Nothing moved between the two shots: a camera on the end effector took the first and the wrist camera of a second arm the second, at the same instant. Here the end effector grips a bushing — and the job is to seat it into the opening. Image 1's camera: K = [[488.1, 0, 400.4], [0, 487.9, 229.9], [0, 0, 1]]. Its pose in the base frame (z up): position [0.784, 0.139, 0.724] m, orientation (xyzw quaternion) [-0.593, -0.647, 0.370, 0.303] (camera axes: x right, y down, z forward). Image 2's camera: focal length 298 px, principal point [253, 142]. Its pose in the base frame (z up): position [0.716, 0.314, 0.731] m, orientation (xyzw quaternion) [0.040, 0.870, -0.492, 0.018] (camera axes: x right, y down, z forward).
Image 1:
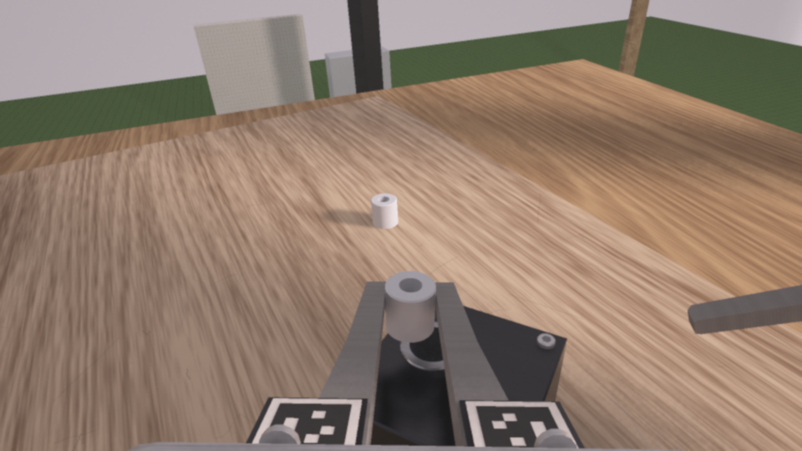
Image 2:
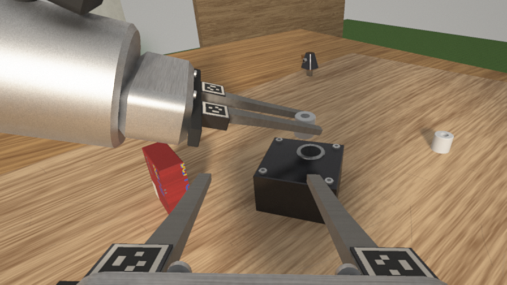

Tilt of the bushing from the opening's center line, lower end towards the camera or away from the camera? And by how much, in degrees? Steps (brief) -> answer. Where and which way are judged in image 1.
Lower end at [409, 325]
10 mm back along its center line: [410, 299]
If it were straight, that would be at [408, 299]
The difference has a component of 0.6 px away from the camera
At about 2.28 px/mm, that's 0.6 / 2.28 = 0.3 mm
Its upper end leans asin(0.3 / 10) = 2° that way, so its lower end points towards the camera
Answer: towards, 2°
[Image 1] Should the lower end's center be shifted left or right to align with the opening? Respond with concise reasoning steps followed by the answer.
Lower end at [409, 325], opening at [432, 343]
Gap along the axis ≈ 11.4 mm
Pushed straight in, it lands at [411, 351]
Its miss has a component of 22.0 px left
Scale that way ≈ 3.16 px/mm
Offset = 22.0 / 3.16 = 7.0 mm
Answer: right
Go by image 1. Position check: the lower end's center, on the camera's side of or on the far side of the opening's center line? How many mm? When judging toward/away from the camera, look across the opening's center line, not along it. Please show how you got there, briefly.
Image 1: lower end at [409, 325], opening at [432, 343]
Image 2: lower end at [304, 133], opening at [310, 151]
Let g be the gap along the axis, d the offset away from image 1's camera, and s the offset to the right in image 1
s ≈ -6.9 mm
In image 1 it looks 5.5 mm out along the axis: 0.69 g + 0.72 d + 0.02 s = 5.5
In image 2 it looks -5.3 mm across the axis (right is positive): 0.95 d + 0.33 s = -5.3
Solving: g = 11.5 mm, d = -3.2 mm
Answer: camera's side, 3.2 mm
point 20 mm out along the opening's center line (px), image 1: [432, 295]
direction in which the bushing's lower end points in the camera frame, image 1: [-0.01, 0.85, 0.52]
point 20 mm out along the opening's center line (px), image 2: [311, 127]
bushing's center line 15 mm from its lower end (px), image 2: [305, 115]
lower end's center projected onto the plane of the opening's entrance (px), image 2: [303, 146]
